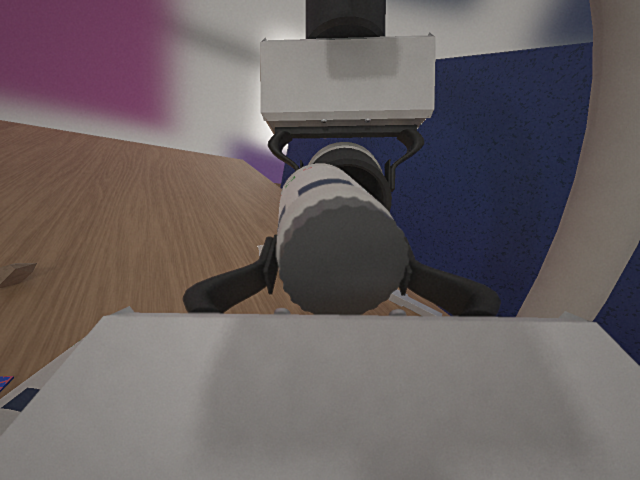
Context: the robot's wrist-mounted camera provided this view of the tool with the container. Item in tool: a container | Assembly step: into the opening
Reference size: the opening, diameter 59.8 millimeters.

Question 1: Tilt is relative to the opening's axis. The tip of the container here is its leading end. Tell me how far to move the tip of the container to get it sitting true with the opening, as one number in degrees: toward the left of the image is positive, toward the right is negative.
-9°

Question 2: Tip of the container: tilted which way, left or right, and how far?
9° to the left

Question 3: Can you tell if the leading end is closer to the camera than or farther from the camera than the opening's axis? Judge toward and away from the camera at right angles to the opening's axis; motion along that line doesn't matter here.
Closer

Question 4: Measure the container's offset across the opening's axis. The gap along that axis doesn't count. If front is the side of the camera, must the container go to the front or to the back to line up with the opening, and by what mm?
To the back, 8.9 mm.

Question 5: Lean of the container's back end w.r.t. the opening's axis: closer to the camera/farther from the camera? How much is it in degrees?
Closer, 5°

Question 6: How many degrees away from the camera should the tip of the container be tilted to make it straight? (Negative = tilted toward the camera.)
-5°
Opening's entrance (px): (345, 204)
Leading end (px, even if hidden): (318, 202)
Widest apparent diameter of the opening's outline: 76 px
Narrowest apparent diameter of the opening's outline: 70 px
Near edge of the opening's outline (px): (345, 166)
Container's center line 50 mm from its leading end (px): (329, 230)
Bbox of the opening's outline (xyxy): [307, 167, 384, 237]
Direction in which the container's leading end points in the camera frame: [-0.13, -0.43, 0.89]
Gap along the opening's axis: 1.50 cm
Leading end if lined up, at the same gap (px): (346, 213)
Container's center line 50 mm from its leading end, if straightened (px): (315, 238)
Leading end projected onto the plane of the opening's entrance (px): (319, 195)
